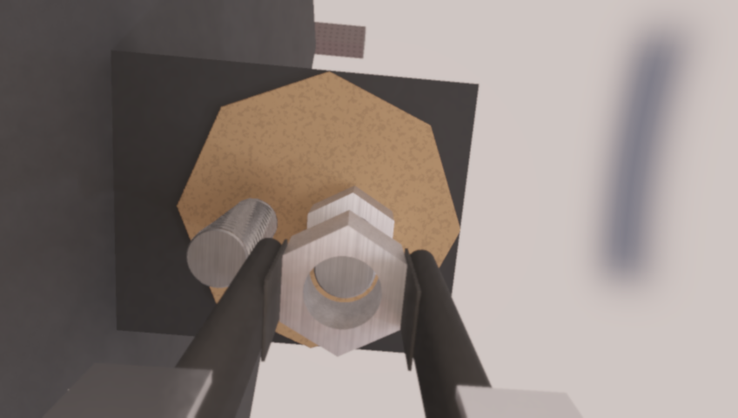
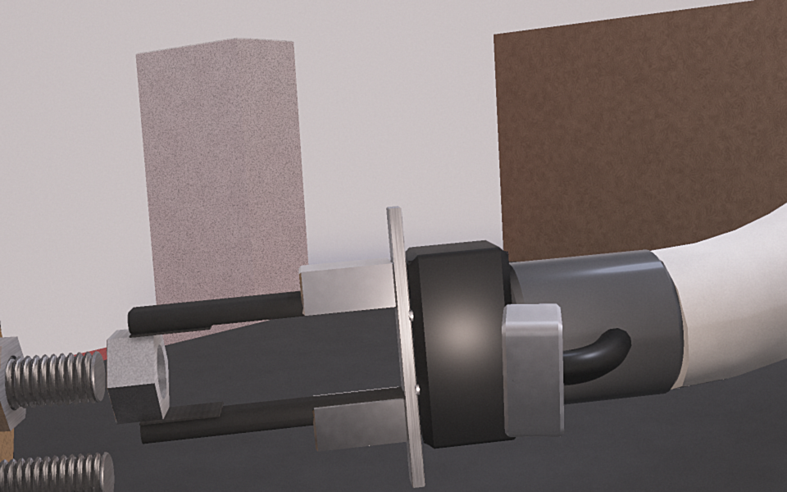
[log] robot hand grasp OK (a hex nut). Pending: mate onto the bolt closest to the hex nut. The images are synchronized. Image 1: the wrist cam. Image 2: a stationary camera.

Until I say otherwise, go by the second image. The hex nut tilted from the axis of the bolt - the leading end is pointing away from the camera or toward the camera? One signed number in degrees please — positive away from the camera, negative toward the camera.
-1
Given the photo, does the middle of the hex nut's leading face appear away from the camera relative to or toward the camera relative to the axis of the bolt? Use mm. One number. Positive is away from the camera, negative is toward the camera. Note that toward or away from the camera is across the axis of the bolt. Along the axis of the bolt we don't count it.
-3
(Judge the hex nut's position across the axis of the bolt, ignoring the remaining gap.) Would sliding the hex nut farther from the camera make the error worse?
No
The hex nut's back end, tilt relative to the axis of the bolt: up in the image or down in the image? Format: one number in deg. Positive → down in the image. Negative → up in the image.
-2
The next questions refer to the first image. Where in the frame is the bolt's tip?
(344, 269)
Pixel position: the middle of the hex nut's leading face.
(344, 270)
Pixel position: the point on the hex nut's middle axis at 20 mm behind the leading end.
(342, 292)
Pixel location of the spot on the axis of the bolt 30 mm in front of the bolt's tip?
(339, 301)
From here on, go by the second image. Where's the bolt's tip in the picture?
(99, 376)
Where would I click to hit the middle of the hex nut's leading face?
(116, 376)
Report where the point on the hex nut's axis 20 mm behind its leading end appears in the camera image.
(160, 371)
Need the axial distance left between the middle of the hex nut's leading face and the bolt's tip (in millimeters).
8 mm
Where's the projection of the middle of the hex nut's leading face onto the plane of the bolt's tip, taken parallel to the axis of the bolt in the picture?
(98, 377)
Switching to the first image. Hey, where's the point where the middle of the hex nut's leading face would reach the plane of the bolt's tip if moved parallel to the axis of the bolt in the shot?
(345, 262)
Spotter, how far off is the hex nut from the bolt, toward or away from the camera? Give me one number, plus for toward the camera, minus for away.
+3 mm
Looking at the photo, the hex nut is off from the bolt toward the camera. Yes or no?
Yes
